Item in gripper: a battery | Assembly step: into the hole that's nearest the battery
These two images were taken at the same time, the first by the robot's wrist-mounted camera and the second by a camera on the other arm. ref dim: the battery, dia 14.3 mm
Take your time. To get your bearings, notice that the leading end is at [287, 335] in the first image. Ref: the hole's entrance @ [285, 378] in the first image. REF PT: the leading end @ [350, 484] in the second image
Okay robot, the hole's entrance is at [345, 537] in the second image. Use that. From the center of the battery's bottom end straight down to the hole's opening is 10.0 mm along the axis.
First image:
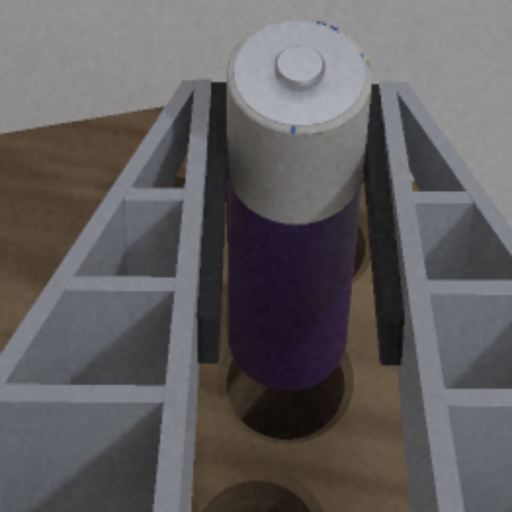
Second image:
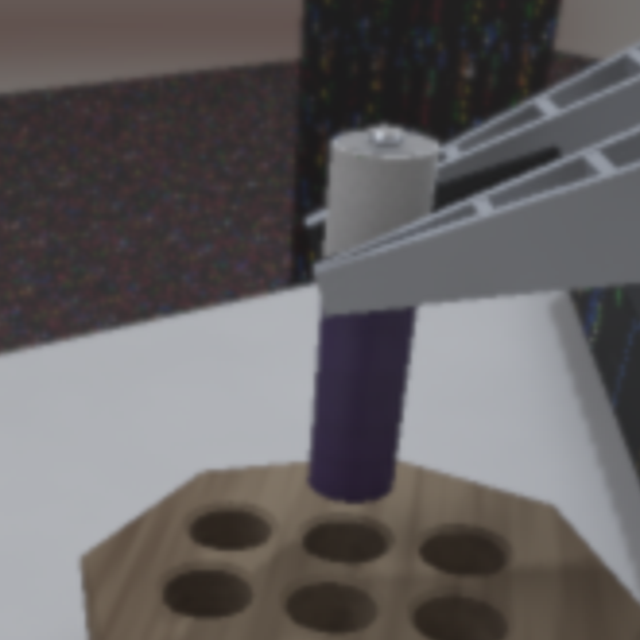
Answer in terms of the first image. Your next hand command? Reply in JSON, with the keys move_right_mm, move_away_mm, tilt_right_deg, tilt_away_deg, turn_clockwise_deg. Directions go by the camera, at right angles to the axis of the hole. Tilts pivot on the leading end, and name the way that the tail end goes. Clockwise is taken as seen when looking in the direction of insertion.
{"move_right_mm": 0.0, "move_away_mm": 0.0, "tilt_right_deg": 0, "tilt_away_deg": 0, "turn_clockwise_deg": 0}
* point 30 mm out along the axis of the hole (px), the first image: [290, 241]
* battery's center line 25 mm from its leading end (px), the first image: [292, 216]
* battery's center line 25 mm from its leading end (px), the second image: [366, 331]
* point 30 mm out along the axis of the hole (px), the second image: [361, 364]
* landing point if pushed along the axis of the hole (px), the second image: [345, 537]
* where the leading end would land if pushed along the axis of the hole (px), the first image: [285, 377]
